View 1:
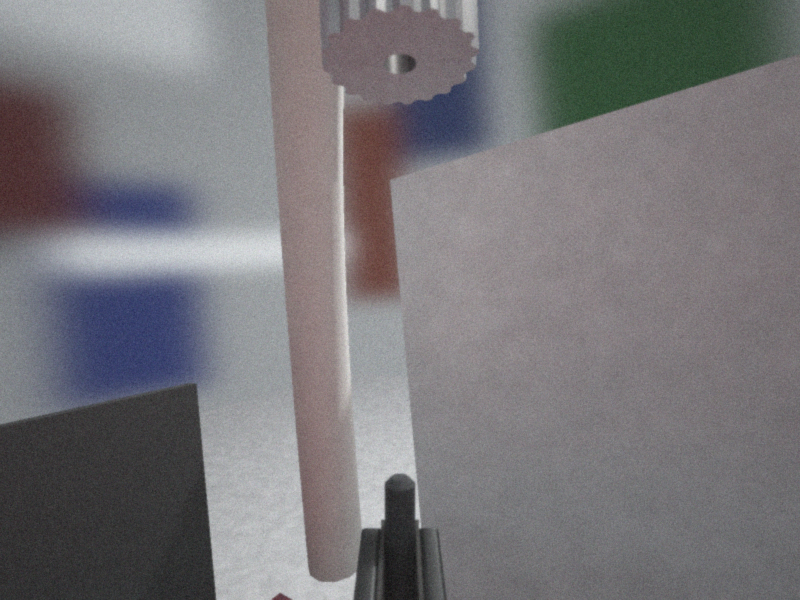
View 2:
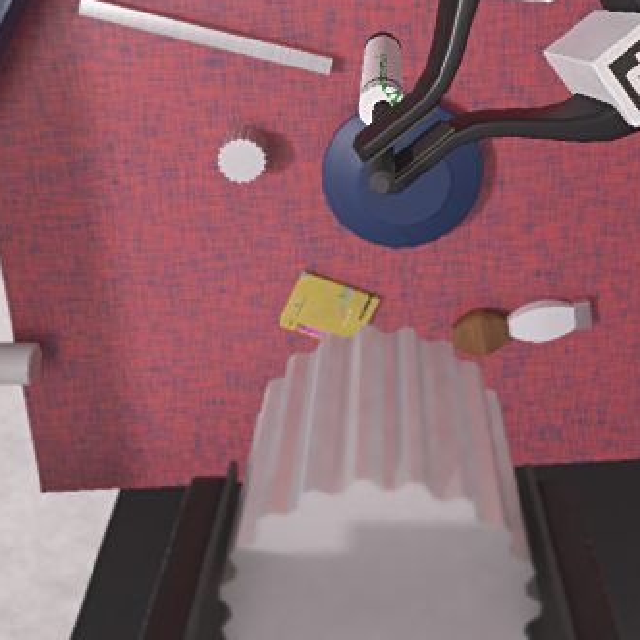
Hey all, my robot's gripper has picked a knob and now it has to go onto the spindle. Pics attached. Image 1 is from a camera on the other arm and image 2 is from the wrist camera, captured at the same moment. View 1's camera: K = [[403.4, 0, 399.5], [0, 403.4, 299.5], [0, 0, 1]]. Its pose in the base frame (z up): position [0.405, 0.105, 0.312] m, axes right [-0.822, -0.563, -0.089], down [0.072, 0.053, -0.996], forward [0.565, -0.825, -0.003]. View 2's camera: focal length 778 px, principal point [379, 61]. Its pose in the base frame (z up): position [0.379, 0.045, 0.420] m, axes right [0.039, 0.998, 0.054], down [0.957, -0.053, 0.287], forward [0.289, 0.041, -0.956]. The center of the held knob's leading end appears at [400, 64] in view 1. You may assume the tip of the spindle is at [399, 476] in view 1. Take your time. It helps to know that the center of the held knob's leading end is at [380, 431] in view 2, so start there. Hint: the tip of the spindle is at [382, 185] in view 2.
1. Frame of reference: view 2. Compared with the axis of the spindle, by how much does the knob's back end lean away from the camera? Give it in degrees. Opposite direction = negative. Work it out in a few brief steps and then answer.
Leading end at [380, 431]
20 mm back along its center line: [379, 606]
If it were straight, that would be at [379, 597]
The difference has a component of 9.3 px away from the camera
At about 9.88 px/mm, that's 9.3 / 9.88 = 0.9 mm
Its back end leans asin(0.9 / 20) = 3° that way, so its leading end points towards the camera
Answer: 3
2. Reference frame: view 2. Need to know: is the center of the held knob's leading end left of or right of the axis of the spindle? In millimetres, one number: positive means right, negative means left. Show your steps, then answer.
Leading end at [380, 431], spindle at [382, 185]
Gap along the axis ≈ 70.4 mm
Pushed straight on, it lands at [382, 185]
Its miss has a component of 0.0 px left
Scale that way ≈ 5.1 px/mm
Offset = 0.0 / 5.1 = 0.0 mm
Answer: 0.0
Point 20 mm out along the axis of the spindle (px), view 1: [399, 359]
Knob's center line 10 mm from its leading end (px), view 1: [397, 7]
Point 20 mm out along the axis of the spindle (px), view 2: [381, 229]
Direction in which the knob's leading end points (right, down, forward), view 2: [0.01, -0.27, 0.96]
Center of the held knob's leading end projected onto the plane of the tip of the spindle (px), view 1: [400, 476]
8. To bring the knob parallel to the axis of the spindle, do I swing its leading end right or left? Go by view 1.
Left
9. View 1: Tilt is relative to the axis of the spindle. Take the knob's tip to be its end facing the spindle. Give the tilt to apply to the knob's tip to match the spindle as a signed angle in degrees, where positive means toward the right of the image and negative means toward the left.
-2°
